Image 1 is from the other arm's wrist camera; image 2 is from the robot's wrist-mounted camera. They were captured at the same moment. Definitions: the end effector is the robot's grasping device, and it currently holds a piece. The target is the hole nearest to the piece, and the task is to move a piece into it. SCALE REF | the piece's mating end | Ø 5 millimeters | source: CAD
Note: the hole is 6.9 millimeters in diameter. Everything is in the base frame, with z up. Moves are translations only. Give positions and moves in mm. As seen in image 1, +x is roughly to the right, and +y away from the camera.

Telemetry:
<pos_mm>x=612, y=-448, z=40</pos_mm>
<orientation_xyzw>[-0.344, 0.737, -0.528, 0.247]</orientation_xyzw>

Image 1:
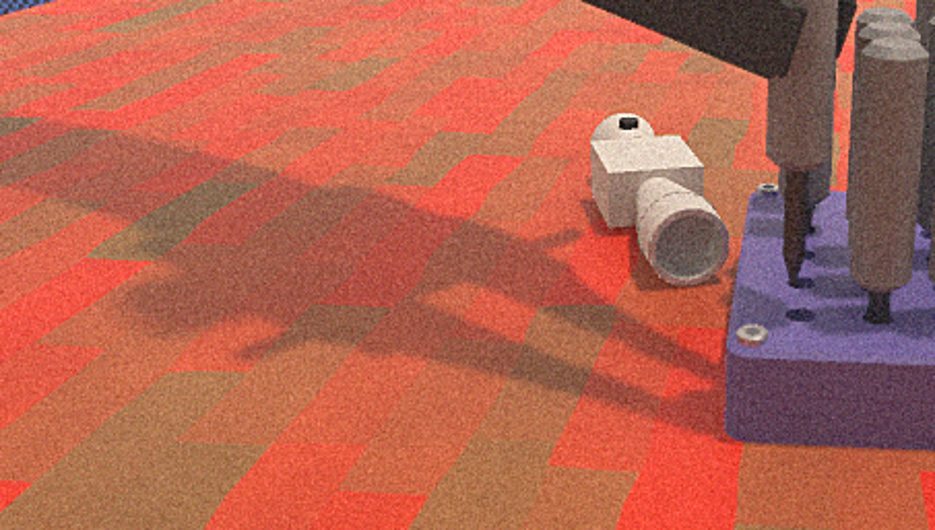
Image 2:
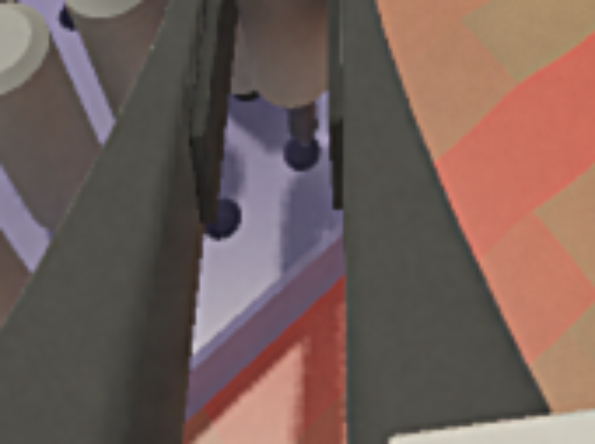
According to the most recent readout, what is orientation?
[-0.344, 0.737, -0.528, 0.247]

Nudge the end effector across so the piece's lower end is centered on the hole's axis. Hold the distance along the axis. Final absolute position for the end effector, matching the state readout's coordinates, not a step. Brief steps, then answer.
Now at x=612, y=-448, z=40
Move by x=2, y=0, z=0
x: 612 + 2 = 614
y: -448 + 0 = -448
z: 40 + 0 = 40
So: x=614, y=-448, z=40

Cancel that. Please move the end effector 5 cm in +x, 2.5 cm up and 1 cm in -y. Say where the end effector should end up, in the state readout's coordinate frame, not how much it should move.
x=662, y=-458, z=65
